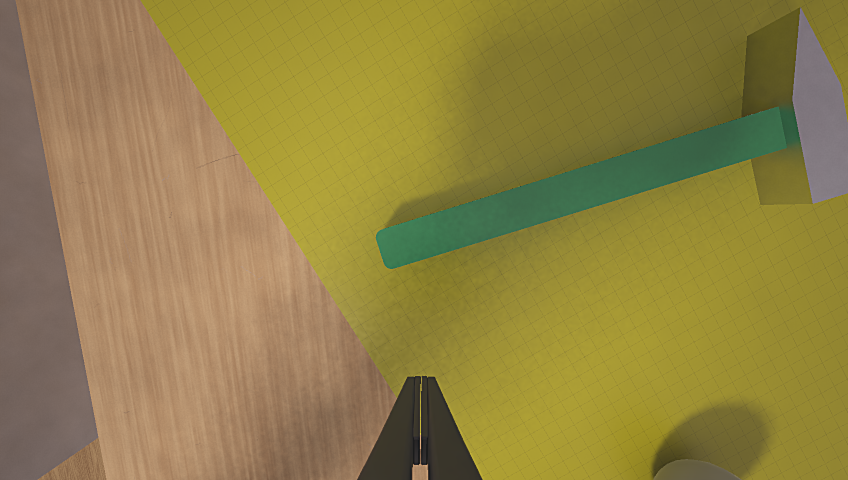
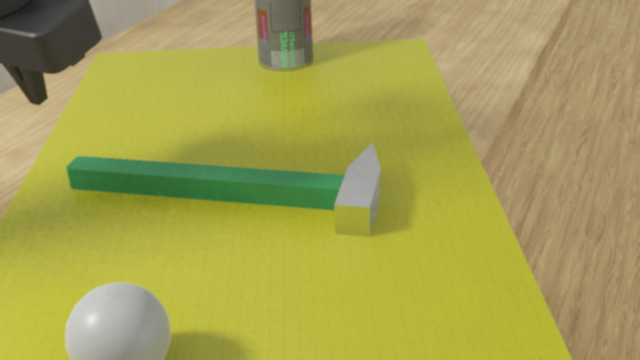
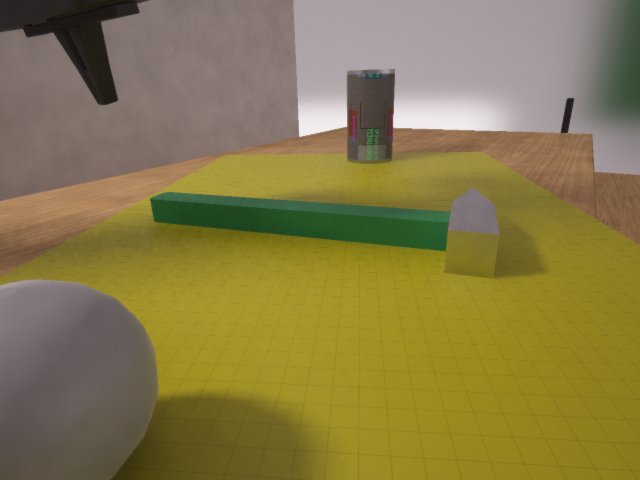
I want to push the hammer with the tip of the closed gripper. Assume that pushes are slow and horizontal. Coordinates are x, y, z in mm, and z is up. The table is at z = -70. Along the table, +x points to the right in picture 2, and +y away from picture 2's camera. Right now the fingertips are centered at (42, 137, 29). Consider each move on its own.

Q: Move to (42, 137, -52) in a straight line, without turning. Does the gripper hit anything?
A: No

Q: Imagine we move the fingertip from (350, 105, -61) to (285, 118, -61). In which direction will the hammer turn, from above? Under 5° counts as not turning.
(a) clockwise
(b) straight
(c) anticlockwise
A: a

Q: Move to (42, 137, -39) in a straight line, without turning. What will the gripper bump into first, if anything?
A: Nothing

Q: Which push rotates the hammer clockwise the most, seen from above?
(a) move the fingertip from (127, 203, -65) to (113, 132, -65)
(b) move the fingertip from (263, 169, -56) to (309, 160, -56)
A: (b)

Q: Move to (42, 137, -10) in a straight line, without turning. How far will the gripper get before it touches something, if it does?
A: All the way

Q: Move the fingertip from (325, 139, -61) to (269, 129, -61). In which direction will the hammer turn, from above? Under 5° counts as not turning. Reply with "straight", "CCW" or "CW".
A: straight

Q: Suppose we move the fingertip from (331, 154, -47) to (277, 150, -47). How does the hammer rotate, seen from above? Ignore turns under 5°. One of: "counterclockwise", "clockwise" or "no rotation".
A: counterclockwise

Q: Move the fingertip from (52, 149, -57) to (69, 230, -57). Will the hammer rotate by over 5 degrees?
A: Yes.

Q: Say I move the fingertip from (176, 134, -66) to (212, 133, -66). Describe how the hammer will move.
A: It slides along with almost no turn.

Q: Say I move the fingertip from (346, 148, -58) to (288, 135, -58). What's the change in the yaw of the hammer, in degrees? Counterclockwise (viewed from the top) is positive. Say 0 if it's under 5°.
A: 0
